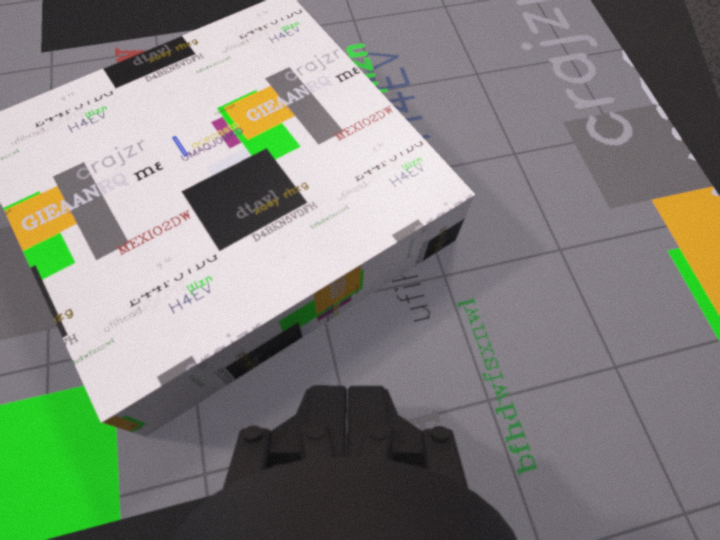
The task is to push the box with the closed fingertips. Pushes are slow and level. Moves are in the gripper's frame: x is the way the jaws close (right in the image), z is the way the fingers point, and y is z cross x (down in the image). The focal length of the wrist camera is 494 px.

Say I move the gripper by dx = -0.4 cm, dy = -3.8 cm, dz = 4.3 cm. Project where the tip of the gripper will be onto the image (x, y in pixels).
[337, 243]

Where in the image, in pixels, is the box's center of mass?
[225, 186]

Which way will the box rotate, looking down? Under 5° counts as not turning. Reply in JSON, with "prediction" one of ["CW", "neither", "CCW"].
{"prediction": "CCW"}

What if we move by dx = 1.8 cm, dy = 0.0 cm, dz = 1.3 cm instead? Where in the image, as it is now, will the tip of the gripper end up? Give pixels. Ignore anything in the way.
[404, 390]
